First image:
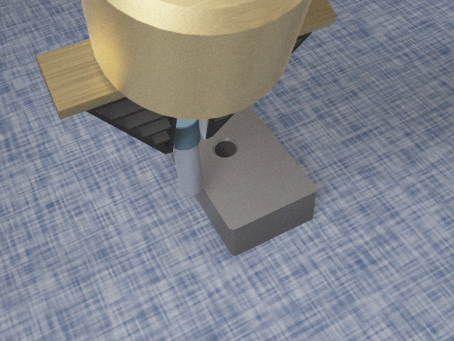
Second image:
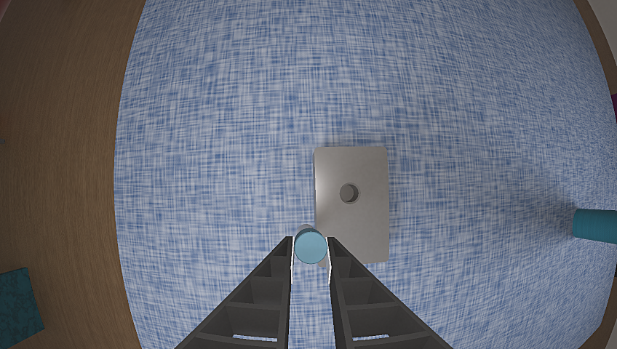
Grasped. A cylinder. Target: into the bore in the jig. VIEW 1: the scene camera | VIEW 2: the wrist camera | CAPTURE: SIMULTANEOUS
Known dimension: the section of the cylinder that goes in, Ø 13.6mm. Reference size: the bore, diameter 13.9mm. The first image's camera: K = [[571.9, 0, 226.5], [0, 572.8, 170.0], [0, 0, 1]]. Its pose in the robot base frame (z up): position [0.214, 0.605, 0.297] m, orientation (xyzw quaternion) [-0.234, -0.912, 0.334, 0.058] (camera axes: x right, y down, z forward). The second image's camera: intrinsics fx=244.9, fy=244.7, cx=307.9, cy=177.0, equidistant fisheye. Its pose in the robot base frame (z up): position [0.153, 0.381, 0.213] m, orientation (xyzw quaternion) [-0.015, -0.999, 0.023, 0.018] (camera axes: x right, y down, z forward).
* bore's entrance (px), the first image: [225, 147]
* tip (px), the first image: [191, 186]
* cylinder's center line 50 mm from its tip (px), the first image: [182, 121]
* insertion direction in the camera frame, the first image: [0.05, 0.64, 0.77]
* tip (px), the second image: [305, 233]
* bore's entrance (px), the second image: [350, 193]
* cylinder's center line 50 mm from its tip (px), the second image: [310, 246]
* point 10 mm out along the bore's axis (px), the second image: [353, 193]
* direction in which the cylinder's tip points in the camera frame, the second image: [-0.06, 0.09, 0.99]
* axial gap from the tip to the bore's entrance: 1.31 cm
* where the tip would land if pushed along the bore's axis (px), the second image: [305, 230]
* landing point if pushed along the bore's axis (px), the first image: [193, 199]
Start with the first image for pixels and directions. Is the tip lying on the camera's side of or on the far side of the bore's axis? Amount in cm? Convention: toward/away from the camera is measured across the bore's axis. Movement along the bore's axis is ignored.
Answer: camera's side, 3.80 cm
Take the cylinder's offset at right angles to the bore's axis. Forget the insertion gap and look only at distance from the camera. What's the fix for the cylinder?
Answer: Move it away from the camera.
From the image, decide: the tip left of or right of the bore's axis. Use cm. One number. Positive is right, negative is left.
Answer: -2.28
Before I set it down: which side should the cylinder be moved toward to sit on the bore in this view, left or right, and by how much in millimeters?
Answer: Right, 22.8 millimeters
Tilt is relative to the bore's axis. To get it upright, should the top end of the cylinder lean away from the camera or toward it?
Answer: toward
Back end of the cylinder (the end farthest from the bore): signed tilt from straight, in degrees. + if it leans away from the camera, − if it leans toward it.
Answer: 3°
